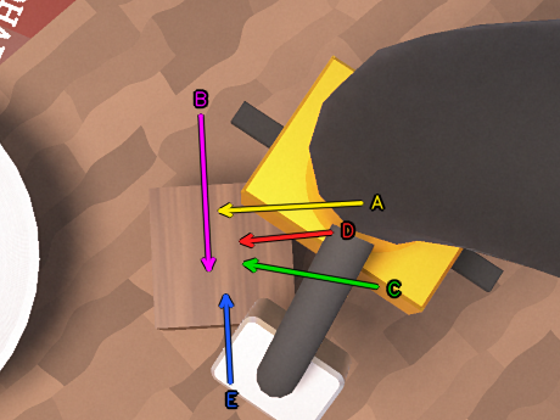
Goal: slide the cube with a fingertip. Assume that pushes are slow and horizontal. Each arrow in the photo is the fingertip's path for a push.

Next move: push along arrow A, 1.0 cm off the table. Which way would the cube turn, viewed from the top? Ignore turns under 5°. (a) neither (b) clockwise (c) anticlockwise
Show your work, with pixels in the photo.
The push goes from (361, 203) to (220, 210).
In the photo, it goes mostly left.
The center of mass is at (223, 259).
The push's line passes above the center of mass.
Pushing left, above the center of mass, turns it counterclockwise.
Answer: c
